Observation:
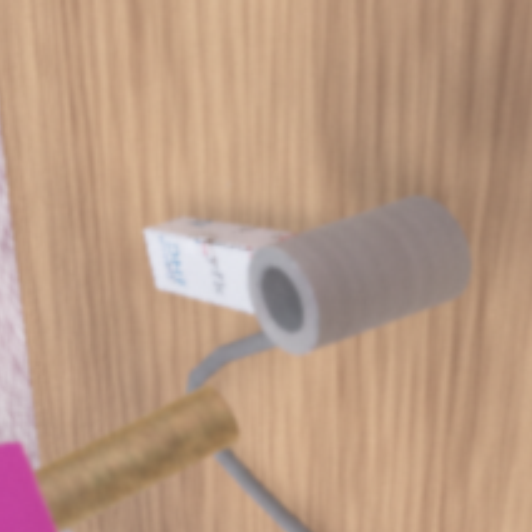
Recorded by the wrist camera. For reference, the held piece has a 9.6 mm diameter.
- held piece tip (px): (220, 413)
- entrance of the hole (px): (279, 301)
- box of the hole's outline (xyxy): [258, 267, 301, 334]
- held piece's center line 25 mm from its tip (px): (74, 487)
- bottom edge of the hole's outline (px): (293, 333)
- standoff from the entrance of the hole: 23.2 mm
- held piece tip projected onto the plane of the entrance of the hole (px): (350, 365)
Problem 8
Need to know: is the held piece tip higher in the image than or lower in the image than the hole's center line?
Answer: lower
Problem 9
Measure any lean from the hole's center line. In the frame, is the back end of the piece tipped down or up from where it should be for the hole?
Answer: down
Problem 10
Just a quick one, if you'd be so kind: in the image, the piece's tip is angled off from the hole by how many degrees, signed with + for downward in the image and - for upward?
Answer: -6°
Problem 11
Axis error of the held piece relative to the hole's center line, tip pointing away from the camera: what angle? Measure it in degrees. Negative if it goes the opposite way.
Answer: -6
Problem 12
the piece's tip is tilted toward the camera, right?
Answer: yes
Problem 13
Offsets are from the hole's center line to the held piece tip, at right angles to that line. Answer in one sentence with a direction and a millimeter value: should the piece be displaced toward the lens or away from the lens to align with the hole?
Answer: It should be displaced 11.8 mm away from the lens.
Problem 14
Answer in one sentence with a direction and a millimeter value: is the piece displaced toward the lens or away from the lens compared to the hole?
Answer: It is displaced 11.8 mm toward the lens.
